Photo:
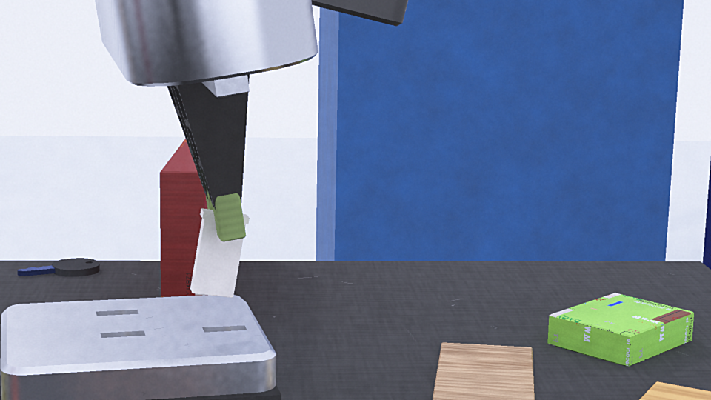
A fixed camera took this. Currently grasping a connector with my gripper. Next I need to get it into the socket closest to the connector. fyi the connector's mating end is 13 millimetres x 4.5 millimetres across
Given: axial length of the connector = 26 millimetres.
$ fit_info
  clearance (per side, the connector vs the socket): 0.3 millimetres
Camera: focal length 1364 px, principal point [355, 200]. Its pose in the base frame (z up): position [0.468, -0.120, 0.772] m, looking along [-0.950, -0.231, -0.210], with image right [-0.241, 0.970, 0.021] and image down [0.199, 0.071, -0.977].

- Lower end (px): [211, 293]
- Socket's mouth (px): [224, 328]
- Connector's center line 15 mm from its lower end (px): [219, 247]
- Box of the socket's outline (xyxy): [202, 325, 247, 332]
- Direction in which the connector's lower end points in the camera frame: [-0.18, 0.97, 0.17]
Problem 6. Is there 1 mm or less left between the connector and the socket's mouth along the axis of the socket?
No
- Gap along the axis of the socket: 12.0 mm
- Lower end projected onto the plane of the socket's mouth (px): [211, 330]
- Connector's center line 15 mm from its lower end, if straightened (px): [211, 247]
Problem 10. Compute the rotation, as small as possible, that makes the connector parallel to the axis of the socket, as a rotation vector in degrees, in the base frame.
[9, 4, 0]
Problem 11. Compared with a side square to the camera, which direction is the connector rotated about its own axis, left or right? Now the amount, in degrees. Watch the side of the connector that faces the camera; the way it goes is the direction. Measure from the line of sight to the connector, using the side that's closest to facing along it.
Right, 10.6°
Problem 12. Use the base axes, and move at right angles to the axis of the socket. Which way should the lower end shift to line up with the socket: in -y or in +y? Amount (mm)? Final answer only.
+y, 3.3 mm
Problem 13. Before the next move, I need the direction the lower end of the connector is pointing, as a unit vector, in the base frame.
[0.07, -0.15, -0.99]
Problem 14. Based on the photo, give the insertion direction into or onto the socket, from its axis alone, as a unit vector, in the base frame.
[0.00, 0.00, -1.00]
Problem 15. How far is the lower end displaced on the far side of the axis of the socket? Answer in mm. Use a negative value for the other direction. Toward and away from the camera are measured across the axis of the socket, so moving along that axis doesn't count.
-1.5
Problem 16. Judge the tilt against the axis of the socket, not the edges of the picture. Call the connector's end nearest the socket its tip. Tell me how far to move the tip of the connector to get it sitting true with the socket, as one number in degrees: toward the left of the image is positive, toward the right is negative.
-9.5°
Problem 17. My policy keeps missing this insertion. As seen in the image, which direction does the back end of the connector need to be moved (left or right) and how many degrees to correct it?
Left, 9.5 degrees
